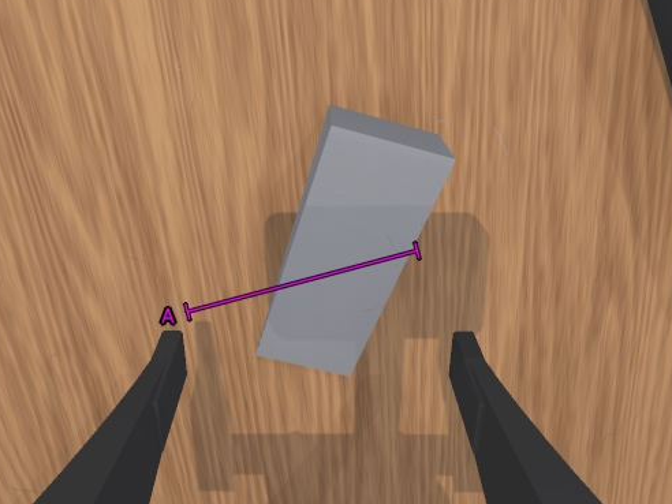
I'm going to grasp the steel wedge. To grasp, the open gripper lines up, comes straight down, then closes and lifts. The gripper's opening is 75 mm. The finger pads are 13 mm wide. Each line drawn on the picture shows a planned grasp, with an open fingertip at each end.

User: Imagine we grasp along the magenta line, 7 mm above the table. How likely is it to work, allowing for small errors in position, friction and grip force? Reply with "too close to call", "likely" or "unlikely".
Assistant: unlikely
